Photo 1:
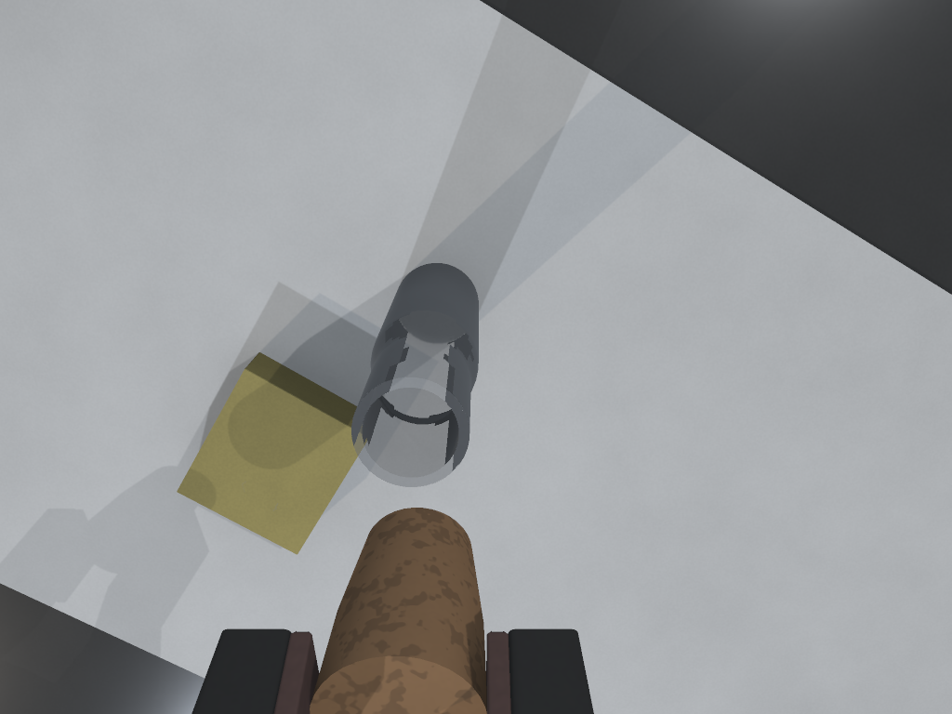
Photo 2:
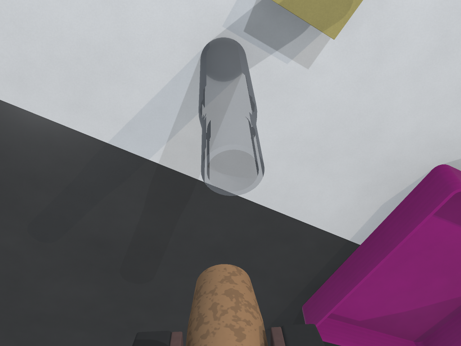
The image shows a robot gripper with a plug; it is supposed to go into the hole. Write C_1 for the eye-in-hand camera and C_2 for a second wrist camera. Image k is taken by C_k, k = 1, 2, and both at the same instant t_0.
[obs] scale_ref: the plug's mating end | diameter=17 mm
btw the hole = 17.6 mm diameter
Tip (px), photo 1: (418, 551)
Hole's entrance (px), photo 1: (410, 433)
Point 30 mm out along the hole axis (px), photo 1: (394, 510)
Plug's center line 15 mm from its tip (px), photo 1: (408, 636)
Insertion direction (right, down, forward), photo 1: [0.00, -0.29, 0.96]
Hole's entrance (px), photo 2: (232, 171)
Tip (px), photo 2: (223, 285)
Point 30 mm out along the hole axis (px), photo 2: (238, 235)
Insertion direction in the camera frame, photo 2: [-0.05, -0.59, 0.80]
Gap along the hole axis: 45.3 mm
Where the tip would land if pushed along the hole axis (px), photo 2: (219, 176)
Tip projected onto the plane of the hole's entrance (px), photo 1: (435, 422)
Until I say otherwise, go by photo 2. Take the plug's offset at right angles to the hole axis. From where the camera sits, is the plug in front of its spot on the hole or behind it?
behind
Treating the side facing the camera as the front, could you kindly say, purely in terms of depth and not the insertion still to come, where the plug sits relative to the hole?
Behind it
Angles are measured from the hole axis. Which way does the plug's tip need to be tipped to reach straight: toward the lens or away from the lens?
Toward the lens, by 8.4°.
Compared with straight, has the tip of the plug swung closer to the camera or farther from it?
farther
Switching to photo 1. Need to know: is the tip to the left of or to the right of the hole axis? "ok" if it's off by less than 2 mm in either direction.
Right
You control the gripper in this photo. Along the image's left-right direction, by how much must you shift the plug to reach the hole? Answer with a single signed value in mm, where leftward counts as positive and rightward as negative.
+4.2 mm
